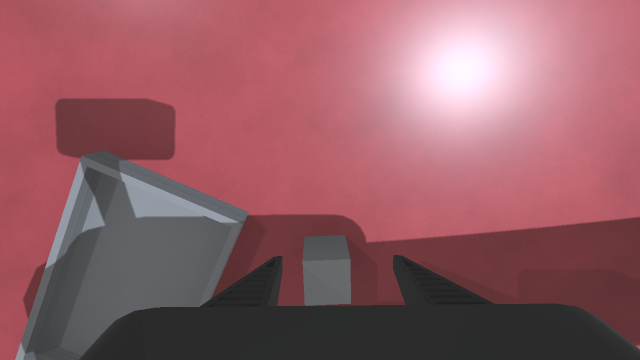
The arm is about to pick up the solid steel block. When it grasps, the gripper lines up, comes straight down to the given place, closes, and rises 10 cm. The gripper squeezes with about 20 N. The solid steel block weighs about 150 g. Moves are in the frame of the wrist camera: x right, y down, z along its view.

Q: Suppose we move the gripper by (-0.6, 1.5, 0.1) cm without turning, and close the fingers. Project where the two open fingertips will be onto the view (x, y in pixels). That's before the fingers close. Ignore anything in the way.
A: (269, 293) and (379, 292)

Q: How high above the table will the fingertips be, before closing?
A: 3.9 cm

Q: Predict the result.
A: The fingers miss it, and close on air.

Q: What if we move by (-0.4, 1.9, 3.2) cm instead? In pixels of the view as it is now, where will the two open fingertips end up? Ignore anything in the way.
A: (281, 283) and (375, 282)

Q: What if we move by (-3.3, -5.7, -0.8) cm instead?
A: (208, 142) and (324, 141)

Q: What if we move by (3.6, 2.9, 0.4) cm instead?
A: (357, 319) and (465, 318)
